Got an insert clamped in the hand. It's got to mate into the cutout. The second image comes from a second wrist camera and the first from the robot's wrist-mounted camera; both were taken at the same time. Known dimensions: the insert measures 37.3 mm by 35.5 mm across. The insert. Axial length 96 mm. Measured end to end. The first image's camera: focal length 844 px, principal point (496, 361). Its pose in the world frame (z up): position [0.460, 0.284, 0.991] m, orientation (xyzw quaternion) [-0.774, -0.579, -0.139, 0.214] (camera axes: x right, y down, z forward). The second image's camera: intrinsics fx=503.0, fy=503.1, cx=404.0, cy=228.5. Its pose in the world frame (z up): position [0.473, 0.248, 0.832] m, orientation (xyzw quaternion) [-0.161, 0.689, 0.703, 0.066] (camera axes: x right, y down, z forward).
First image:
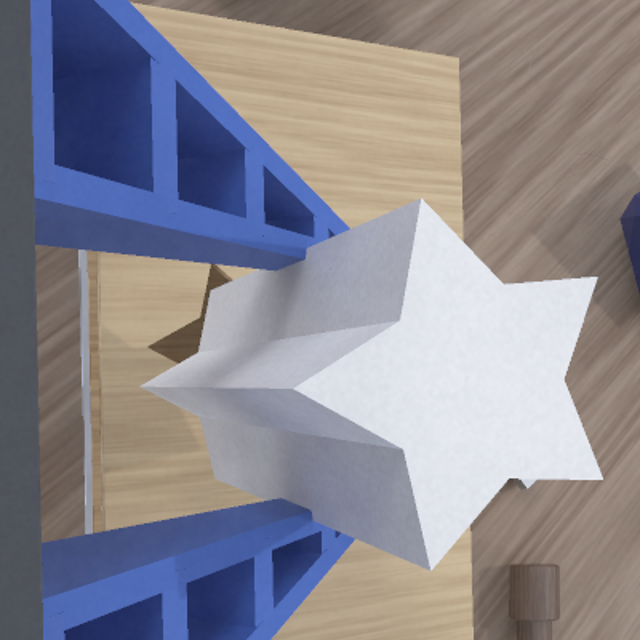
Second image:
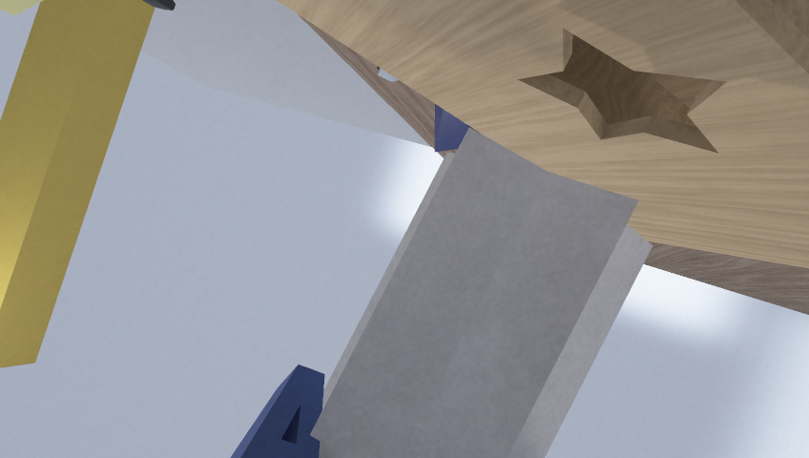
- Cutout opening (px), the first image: (241, 346)
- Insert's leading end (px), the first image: (243, 383)
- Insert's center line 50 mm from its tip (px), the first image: (327, 383)
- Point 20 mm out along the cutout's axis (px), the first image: (262, 342)
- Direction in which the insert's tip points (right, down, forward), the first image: [-0.51, 0.02, 0.86]
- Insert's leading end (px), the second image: (545, 188)
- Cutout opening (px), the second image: (619, 100)
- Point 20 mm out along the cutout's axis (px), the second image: (569, 203)
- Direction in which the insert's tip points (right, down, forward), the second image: [0.46, -0.89, 0.01]
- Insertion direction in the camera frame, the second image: [0.45, -0.89, 0.06]
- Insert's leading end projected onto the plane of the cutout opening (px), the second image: (603, 70)
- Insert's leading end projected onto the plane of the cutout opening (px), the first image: (223, 383)
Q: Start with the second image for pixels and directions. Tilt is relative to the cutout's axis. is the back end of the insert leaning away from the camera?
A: yes
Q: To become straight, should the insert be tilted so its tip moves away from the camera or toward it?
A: It should be tilted so its tip moves away from the camera.
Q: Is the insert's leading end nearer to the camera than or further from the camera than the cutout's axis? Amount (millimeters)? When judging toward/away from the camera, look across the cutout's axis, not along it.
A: Nearer, 8.1 mm
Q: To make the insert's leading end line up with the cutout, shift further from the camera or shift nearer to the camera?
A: Further
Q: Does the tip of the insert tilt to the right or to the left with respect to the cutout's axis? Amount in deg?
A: Right, 1.3°
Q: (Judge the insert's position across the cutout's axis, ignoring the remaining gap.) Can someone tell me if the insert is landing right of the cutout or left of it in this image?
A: It's landing left of it.
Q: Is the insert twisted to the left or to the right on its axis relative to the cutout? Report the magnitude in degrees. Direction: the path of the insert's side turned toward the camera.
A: 0.0°
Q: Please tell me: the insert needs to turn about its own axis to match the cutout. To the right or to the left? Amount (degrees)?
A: 0.0°
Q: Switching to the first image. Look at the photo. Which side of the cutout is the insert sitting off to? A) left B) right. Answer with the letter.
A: A
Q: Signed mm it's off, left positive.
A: 3.9 mm
